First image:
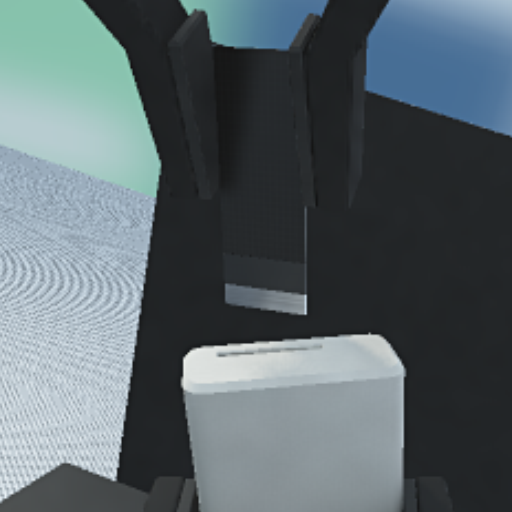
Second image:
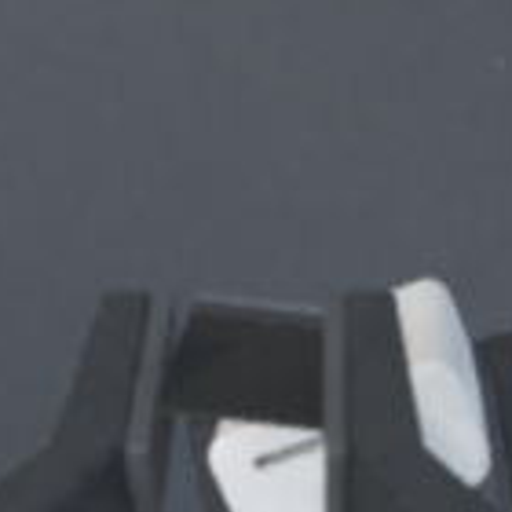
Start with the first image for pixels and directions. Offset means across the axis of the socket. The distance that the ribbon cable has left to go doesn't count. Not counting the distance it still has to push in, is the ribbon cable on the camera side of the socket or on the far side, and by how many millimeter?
On the far side, 22.1 mm.

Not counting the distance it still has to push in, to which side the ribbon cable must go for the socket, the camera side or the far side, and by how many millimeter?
To the camera side, 22.1 mm.

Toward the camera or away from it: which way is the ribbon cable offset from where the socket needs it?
Away

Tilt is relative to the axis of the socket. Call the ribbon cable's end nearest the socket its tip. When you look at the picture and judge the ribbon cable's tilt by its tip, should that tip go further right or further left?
The tip should go further right.

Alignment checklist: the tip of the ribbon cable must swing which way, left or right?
right
